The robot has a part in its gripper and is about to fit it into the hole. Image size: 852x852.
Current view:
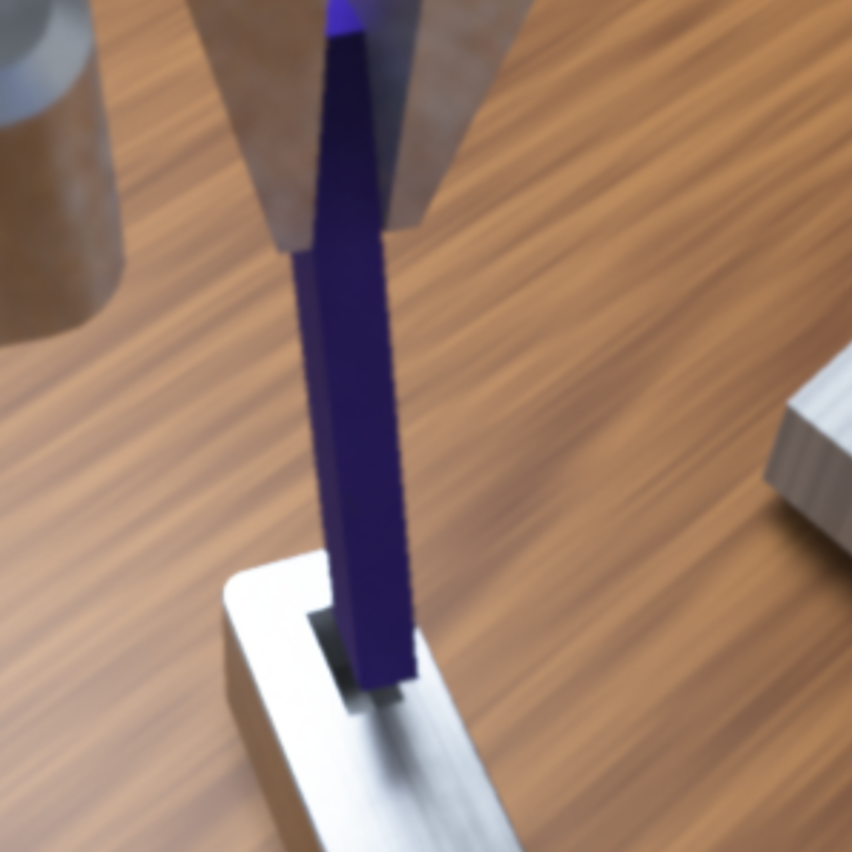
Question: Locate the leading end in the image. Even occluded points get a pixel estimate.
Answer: (374, 644)

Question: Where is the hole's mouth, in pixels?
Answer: (353, 655)

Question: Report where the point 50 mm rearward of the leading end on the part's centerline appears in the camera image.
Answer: (331, 217)

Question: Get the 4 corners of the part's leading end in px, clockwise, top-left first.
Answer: (331, 610), (387, 598), (419, 679), (360, 692)

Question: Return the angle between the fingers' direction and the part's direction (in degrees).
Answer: 25°

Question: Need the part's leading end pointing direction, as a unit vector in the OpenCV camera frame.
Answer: [0.11, 0.80, 0.60]

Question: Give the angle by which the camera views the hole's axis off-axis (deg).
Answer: 32°

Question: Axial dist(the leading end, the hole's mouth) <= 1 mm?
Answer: No

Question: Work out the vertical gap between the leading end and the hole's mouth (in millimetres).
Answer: 9 mm

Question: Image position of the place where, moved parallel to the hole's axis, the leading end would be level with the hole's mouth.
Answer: (371, 686)

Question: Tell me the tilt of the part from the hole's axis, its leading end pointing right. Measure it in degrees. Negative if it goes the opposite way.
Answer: 8

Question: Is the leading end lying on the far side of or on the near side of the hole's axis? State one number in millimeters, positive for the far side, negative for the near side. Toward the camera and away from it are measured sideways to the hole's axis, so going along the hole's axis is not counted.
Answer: -4

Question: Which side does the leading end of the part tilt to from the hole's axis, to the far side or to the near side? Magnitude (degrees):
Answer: Near side, 17°

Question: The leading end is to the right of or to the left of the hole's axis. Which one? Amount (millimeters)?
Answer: Right, 2 mm

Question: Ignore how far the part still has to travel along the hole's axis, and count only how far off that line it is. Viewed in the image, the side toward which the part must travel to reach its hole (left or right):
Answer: Left

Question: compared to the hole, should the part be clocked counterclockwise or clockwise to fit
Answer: counterclockwise

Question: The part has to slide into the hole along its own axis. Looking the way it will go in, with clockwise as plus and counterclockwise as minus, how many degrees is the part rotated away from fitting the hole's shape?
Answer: +7°

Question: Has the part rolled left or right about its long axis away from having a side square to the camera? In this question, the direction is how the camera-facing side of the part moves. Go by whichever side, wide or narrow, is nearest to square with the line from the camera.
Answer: Right
